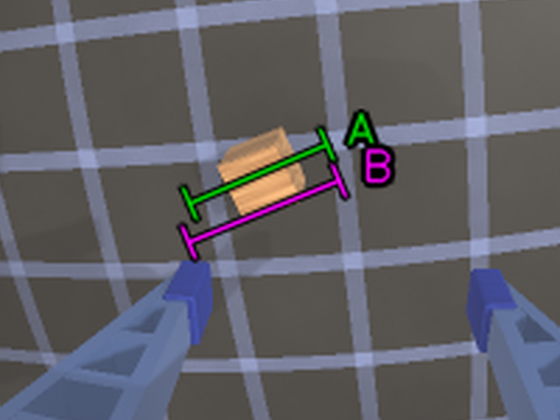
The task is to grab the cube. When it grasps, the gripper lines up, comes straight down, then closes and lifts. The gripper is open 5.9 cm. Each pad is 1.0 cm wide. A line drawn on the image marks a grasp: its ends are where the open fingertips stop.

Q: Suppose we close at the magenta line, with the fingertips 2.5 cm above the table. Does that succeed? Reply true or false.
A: false
